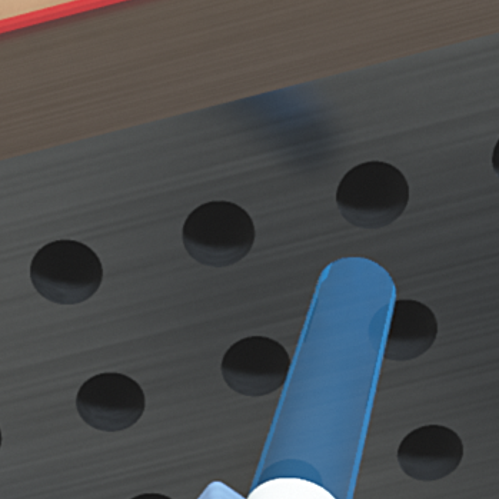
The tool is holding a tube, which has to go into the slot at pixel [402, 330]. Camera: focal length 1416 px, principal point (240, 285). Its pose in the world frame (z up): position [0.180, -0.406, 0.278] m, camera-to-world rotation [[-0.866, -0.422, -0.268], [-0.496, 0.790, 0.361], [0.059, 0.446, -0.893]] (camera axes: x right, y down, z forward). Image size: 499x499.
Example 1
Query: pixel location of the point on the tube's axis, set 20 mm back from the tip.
(336, 364)
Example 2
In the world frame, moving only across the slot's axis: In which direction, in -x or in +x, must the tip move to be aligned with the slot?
-x
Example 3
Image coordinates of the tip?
(356, 289)
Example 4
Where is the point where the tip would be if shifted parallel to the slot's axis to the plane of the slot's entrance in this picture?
(332, 206)
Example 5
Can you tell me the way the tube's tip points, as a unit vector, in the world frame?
[-0.21, -0.15, -0.97]
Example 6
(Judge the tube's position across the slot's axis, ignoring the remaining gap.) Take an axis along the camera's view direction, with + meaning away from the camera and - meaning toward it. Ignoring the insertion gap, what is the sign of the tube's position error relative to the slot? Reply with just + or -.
-
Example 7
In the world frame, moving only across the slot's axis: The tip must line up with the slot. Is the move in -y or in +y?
+y
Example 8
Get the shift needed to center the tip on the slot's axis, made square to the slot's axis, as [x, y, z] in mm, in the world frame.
[-21.5, 13.1, 0.0]
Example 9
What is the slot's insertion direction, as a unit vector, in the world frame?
[0.00, 0.00, -1.00]
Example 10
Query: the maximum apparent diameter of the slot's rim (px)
70
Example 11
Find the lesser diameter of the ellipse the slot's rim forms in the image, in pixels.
60
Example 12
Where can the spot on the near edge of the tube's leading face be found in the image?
(347, 258)
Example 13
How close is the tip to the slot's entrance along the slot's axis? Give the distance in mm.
28.4 mm
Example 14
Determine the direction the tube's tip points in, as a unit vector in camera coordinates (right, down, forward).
[0.20, -0.46, 0.86]
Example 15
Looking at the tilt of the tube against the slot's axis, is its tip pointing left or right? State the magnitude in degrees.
14 degrees right
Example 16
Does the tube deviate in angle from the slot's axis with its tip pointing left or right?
right
